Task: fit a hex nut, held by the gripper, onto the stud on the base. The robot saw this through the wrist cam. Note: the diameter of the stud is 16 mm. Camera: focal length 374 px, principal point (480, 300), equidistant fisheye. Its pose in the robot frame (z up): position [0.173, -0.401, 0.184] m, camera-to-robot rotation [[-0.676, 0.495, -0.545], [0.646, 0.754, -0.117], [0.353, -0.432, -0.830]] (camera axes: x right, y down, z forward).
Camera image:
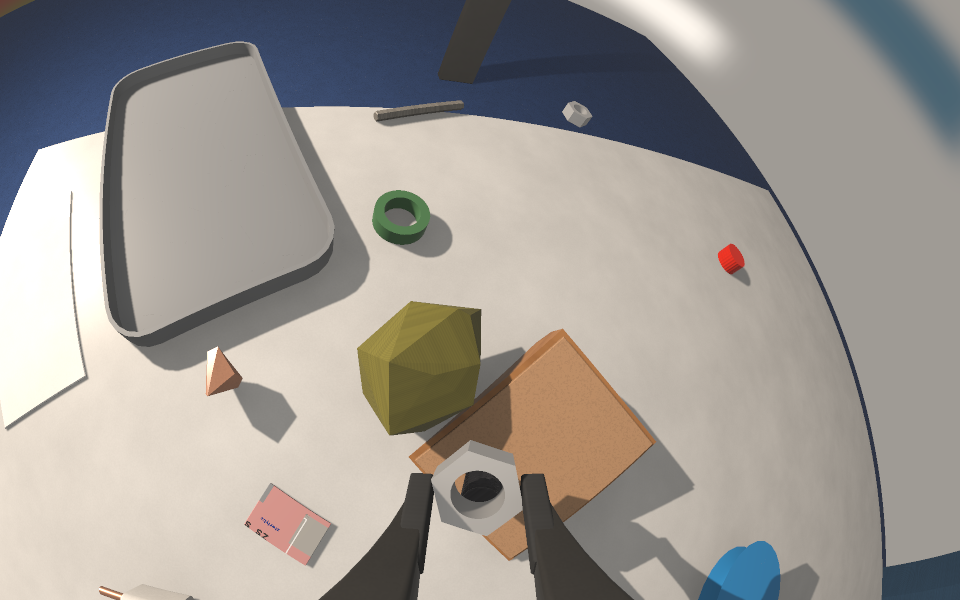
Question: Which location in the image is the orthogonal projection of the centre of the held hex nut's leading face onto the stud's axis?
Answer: (481, 509)
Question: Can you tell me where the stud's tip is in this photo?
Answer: (481, 507)
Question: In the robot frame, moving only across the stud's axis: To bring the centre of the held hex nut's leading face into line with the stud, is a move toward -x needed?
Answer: No
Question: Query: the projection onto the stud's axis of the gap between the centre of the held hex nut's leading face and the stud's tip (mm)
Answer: 1.3 mm
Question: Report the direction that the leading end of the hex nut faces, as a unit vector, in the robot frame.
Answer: [-0.50, 0.00, -0.87]
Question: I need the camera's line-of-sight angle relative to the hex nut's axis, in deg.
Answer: 20 degrees
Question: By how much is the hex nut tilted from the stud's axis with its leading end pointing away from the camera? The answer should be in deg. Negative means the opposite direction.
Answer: 0
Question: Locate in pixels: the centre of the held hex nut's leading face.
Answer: (479, 480)
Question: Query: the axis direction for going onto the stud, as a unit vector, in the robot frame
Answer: [-0.50, 0.00, -0.87]
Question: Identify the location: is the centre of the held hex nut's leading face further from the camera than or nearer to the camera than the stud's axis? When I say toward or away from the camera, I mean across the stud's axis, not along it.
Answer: Nearer
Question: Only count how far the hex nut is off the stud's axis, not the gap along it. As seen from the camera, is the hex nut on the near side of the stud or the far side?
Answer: near
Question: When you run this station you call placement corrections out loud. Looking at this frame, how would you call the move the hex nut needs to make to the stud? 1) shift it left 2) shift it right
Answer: 2
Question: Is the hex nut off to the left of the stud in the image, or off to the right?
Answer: It's off to the left.
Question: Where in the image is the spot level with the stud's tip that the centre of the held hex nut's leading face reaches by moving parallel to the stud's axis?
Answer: (479, 479)
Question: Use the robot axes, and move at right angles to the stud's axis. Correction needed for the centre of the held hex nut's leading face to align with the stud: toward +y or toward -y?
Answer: +y
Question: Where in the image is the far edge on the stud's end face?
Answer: (479, 525)
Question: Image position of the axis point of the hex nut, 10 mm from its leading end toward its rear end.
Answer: (478, 491)
